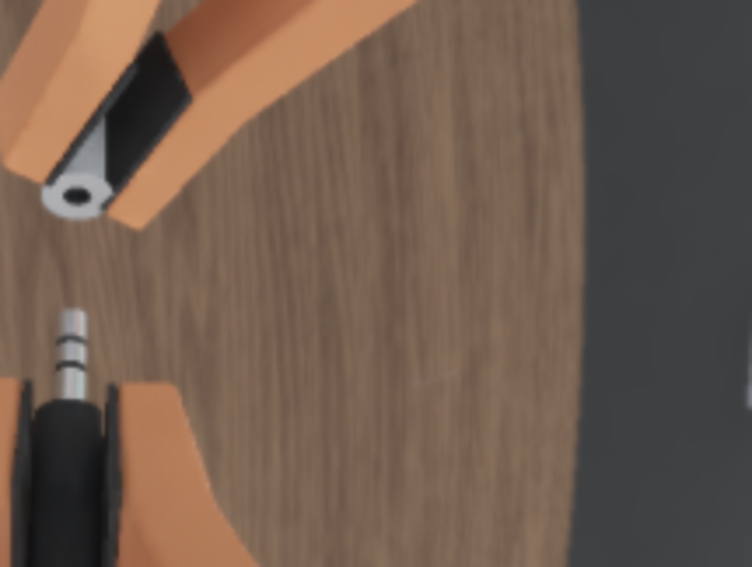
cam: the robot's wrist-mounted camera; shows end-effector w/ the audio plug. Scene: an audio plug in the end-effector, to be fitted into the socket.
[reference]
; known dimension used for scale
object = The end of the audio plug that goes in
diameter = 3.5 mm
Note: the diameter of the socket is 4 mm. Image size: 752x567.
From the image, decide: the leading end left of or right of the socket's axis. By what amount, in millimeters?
Left, 0.2 mm
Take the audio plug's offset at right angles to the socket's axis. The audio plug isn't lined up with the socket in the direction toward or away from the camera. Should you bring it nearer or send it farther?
Farther
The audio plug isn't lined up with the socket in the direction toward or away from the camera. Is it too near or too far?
Too near
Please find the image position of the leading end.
(72, 313)
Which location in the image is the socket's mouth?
(77, 196)
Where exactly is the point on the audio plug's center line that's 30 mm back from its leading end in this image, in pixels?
(64, 548)
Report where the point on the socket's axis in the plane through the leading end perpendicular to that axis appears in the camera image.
(73, 335)
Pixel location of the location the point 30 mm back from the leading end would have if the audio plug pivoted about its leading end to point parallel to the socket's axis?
(65, 551)
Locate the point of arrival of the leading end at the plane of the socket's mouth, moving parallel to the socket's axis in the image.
(76, 173)
